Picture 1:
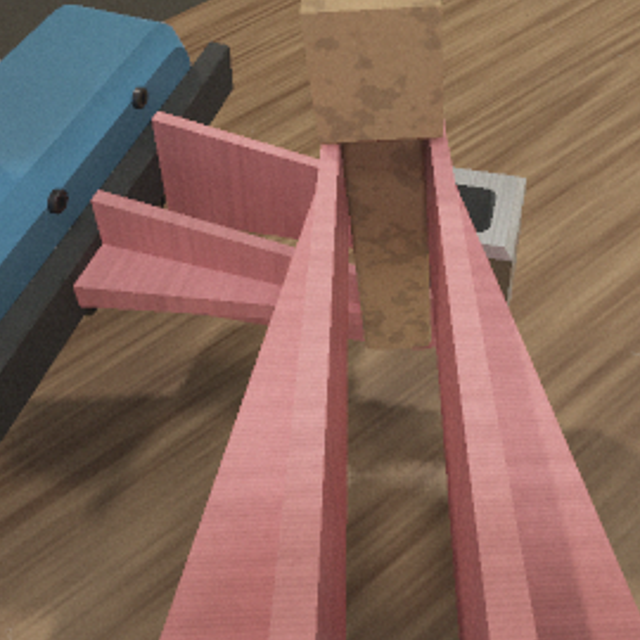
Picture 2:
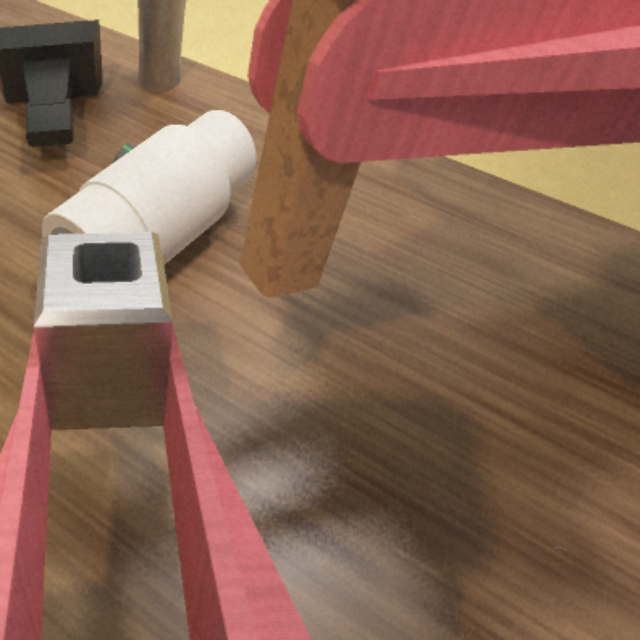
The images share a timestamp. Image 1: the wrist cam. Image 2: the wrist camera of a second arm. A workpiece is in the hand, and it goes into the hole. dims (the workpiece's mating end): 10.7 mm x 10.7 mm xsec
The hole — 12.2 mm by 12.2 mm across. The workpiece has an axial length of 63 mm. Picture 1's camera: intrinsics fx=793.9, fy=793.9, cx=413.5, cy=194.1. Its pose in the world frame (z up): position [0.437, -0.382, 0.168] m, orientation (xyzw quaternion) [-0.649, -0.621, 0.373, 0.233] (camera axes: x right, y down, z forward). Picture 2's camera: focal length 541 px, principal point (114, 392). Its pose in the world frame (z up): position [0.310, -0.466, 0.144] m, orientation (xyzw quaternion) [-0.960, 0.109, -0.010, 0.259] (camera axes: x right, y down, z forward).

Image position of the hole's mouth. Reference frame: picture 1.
(462, 206)
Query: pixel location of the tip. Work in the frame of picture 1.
(397, 322)
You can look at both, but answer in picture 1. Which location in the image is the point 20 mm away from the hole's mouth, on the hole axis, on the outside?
(466, 123)
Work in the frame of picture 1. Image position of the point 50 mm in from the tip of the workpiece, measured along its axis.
(377, 66)
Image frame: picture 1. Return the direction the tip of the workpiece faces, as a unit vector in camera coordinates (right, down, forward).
[0.03, 0.74, 0.68]
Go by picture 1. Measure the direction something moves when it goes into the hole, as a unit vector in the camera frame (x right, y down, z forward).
[0.00, 0.73, 0.68]
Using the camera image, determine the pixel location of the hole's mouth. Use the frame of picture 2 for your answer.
(106, 261)
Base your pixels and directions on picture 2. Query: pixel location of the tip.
(278, 273)
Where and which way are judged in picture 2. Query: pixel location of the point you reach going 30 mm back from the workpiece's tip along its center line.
(328, 88)
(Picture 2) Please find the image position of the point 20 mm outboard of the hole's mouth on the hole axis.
(103, 151)
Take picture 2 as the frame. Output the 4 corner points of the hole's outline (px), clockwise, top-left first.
(73, 243), (138, 241), (143, 281), (72, 283)
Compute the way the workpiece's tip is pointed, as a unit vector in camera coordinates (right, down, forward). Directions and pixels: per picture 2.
[0.01, 0.64, 0.77]
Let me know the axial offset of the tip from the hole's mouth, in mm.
0.3 mm
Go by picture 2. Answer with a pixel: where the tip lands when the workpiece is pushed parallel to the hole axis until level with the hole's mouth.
(278, 275)
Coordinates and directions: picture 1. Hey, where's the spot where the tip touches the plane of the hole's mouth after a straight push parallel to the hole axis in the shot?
(397, 323)
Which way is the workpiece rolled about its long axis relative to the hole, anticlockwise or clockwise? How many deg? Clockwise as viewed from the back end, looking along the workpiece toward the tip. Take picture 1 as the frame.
Anticlockwise, 15 degrees
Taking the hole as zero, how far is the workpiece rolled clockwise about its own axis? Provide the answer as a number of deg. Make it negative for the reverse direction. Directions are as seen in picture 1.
-15
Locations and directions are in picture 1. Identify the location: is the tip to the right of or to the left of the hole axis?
Left
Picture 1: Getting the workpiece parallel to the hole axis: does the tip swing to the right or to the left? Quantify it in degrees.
Left, 2 degrees
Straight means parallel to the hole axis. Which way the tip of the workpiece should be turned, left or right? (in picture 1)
It should be turned to the left.
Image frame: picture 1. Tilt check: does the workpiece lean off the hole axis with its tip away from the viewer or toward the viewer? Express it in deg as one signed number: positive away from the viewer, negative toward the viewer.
0
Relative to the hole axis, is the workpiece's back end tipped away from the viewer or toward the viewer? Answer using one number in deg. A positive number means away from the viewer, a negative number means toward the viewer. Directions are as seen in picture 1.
0
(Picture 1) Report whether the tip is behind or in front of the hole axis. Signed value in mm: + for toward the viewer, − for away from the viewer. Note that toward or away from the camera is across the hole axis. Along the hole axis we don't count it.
+28.1
